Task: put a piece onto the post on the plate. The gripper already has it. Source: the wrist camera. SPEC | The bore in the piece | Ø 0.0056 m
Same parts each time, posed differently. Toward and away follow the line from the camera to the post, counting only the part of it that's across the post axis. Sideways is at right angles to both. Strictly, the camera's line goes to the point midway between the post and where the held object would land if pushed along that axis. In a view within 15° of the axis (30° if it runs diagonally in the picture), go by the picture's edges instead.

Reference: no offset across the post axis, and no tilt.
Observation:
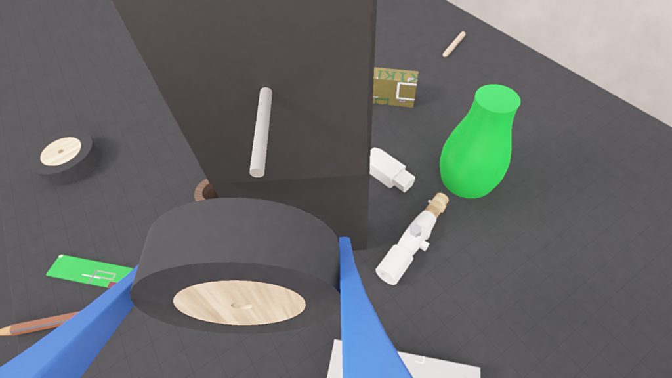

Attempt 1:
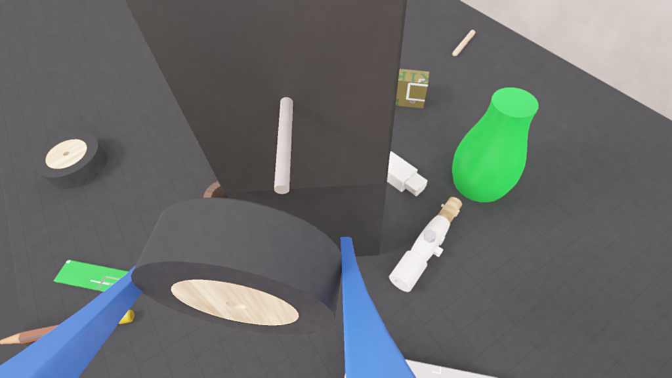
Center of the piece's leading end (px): (253, 247)

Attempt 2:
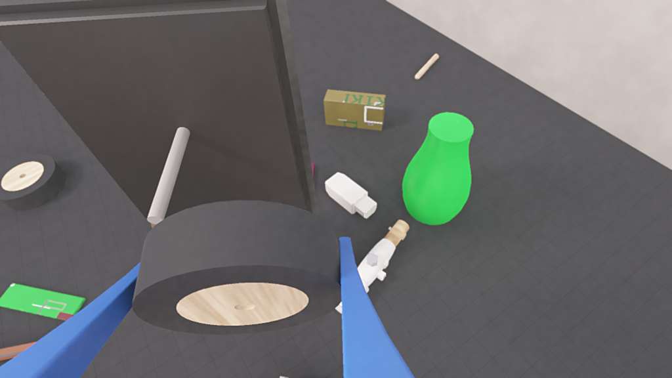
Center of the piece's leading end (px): (246, 248)

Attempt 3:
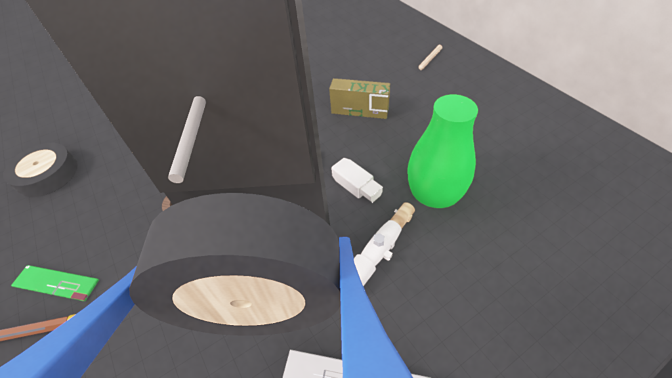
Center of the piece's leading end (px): (248, 247)

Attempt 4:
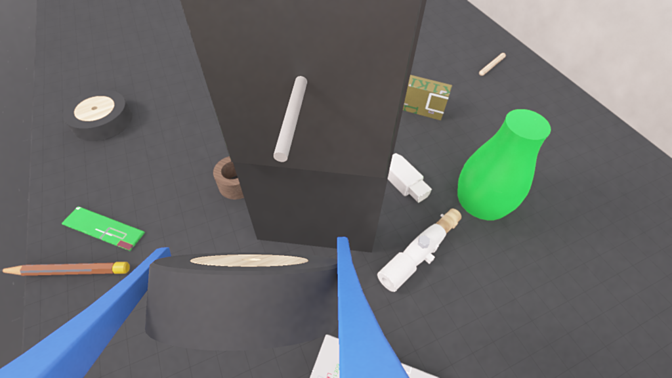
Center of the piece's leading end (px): (251, 259)

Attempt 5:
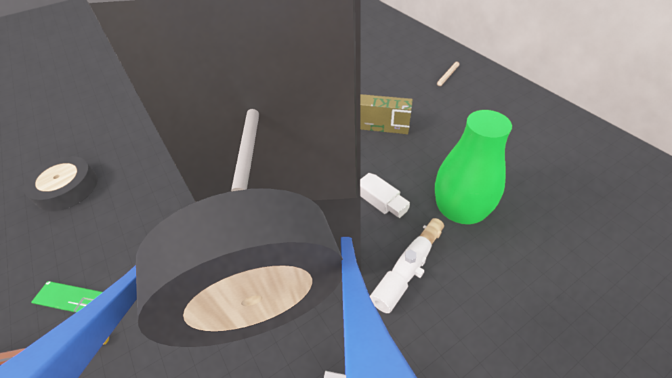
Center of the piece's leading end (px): (239, 247)

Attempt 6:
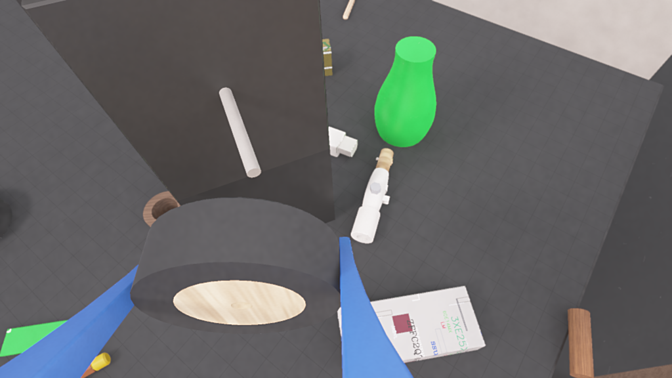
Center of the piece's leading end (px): (248, 248)

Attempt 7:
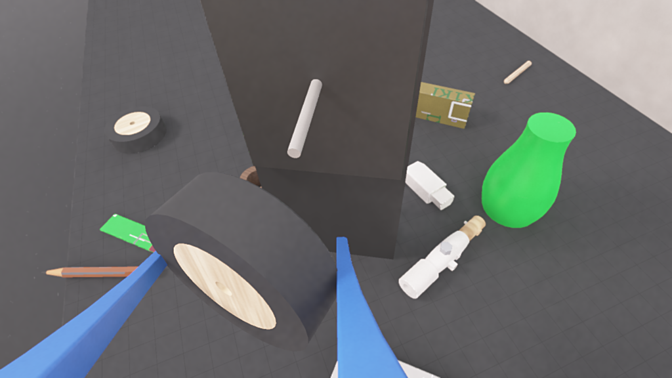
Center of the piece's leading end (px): (263, 242)
